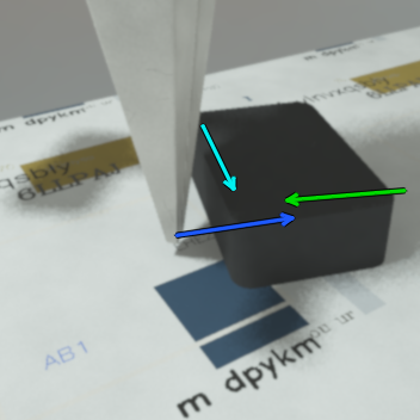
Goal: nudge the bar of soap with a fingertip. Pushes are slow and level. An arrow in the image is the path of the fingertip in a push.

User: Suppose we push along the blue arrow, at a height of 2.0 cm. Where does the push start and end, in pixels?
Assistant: From (177, 235) to (292, 218)

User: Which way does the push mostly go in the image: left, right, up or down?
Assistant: right

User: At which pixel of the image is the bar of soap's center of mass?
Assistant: (277, 181)

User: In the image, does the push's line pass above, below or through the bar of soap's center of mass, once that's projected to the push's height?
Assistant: Below it

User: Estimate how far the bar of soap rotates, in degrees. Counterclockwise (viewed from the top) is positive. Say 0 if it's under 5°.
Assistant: 22
